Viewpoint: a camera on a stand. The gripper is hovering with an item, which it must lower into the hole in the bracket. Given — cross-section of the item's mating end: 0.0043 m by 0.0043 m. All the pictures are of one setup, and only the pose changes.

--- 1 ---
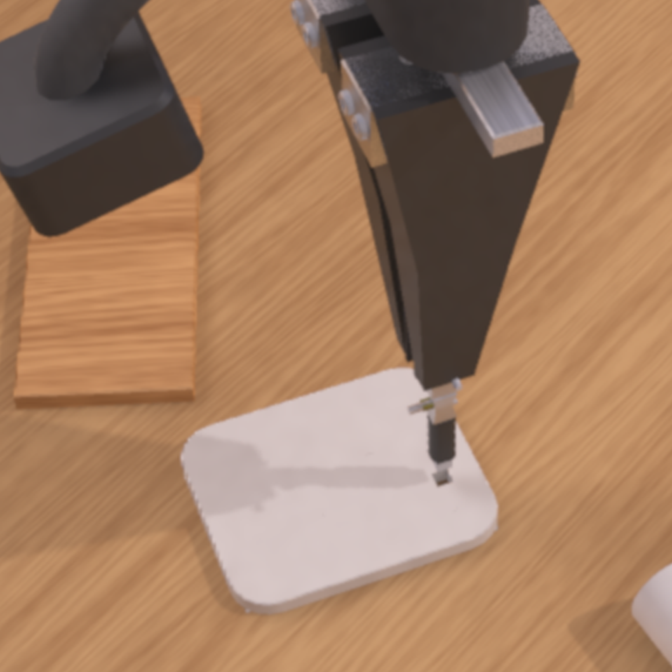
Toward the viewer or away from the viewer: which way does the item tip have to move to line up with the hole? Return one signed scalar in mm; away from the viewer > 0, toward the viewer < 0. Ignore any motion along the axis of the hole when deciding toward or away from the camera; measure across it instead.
0
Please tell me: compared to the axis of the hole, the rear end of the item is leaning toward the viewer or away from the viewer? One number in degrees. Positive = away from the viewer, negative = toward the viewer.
0
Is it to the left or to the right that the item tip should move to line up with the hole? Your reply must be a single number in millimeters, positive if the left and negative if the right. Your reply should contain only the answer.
0
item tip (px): (442, 463)
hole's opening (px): (442, 477)
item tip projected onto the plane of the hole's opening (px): (442, 477)

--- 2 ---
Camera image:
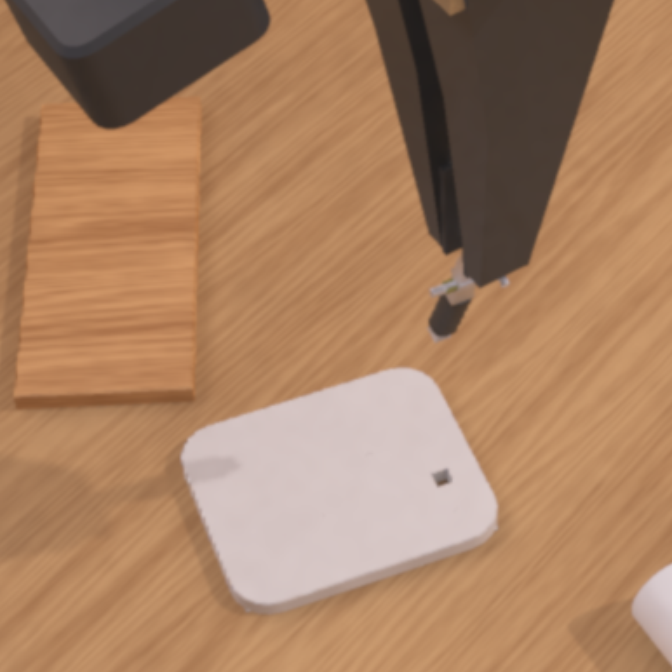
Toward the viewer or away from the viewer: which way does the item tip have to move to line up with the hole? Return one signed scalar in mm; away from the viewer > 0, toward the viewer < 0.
-4
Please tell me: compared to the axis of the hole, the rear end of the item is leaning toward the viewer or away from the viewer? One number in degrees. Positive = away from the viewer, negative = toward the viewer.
-12
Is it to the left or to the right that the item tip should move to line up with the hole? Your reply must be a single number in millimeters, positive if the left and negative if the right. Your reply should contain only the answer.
-1
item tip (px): (438, 333)
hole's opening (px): (442, 477)
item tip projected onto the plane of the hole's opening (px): (439, 465)

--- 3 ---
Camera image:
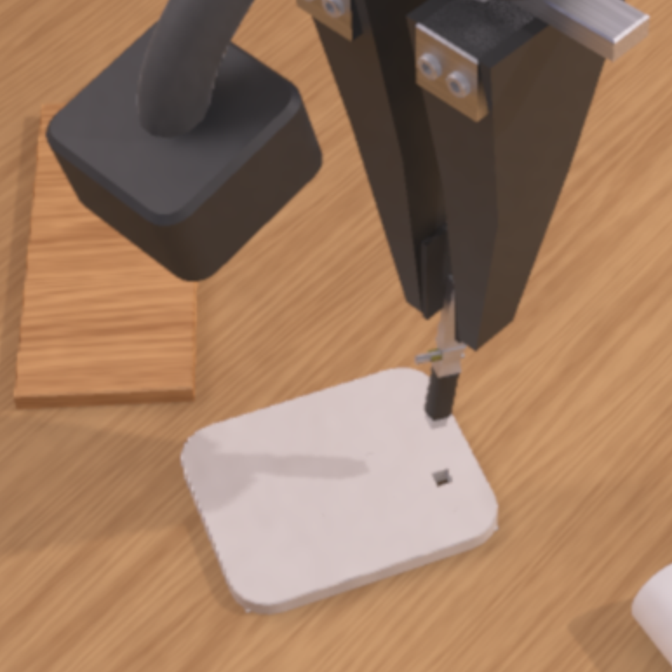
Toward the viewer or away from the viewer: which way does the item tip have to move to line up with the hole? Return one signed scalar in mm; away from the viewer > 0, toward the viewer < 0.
-3
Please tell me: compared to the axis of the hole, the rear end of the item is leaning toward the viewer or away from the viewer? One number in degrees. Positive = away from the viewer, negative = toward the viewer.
3
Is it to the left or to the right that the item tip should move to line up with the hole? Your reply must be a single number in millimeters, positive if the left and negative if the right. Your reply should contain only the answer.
-2
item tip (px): (435, 422)
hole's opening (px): (442, 477)
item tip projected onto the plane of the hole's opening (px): (436, 469)

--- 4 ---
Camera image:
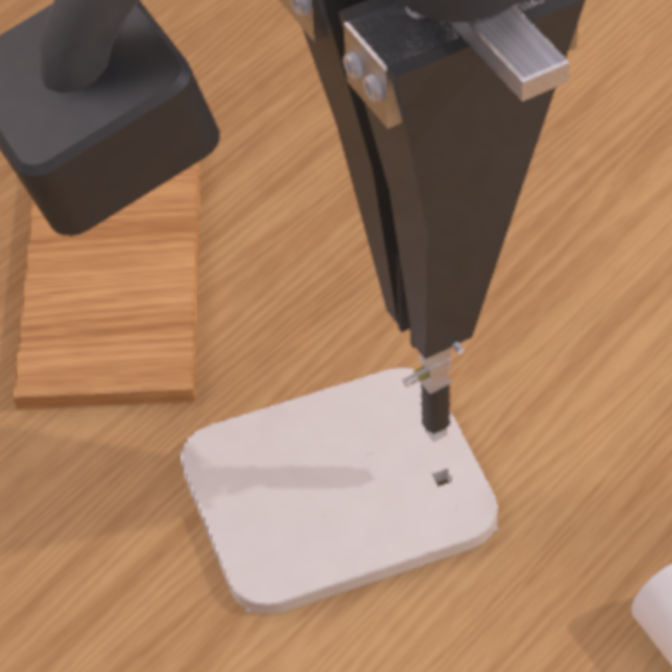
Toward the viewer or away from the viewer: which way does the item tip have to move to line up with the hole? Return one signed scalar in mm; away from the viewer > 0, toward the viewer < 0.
0
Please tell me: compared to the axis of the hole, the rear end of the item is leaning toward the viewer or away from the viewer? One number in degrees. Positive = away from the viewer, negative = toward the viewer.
0
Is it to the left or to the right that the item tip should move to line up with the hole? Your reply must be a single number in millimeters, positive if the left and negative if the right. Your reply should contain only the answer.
-2
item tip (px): (436, 433)
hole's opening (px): (442, 477)
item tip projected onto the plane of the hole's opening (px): (436, 477)
